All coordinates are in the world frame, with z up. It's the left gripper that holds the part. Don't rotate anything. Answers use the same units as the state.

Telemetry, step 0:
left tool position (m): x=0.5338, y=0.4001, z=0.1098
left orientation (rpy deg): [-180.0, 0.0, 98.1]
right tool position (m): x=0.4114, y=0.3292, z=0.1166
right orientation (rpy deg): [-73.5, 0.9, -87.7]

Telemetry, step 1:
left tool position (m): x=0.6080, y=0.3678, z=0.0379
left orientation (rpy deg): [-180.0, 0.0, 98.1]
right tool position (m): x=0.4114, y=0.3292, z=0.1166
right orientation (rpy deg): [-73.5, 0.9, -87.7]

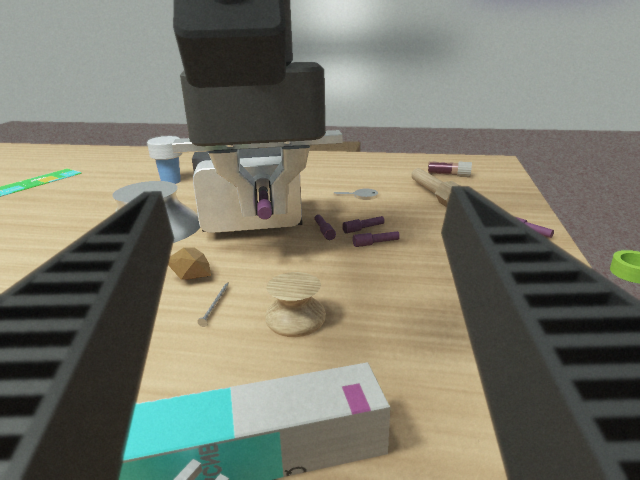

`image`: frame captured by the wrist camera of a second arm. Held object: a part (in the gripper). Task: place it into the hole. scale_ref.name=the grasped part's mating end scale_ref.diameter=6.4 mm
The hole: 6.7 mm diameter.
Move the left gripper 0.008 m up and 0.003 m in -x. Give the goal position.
x=0.6050, y=0.3678, z=0.0459
